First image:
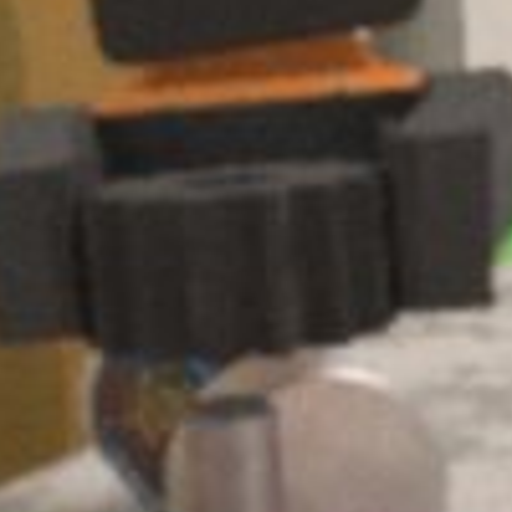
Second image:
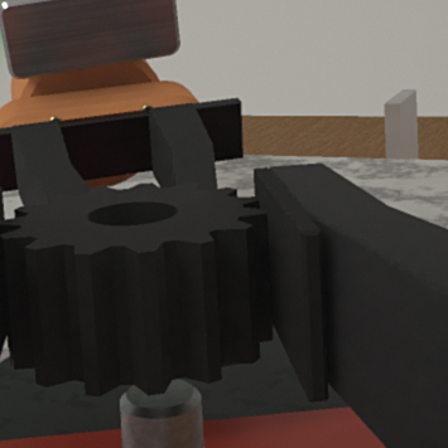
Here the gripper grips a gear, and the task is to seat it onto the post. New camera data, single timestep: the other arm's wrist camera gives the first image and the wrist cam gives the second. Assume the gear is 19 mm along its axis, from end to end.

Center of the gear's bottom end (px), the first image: (241, 331)
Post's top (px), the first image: (229, 402)
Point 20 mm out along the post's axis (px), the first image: (216, 247)
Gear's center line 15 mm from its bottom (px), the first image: (232, 212)
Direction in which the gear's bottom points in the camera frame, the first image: [0.09, 0.95, 0.30]
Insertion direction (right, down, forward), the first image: [0.09, 0.95, 0.30]
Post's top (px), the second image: (159, 392)
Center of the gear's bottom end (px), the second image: (140, 335)
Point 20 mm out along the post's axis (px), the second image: (151, 265)
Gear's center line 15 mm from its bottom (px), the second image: (134, 239)
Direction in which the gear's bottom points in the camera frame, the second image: [0.06, 0.99, 0.11]
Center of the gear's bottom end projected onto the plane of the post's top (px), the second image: (144, 393)
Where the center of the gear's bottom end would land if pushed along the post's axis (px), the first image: (247, 401)
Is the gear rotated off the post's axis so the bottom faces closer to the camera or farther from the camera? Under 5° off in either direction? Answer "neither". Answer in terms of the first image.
neither
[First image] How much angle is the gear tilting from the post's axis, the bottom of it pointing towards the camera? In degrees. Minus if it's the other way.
0.0
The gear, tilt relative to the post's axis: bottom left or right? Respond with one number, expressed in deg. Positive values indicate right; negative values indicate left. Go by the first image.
0.0
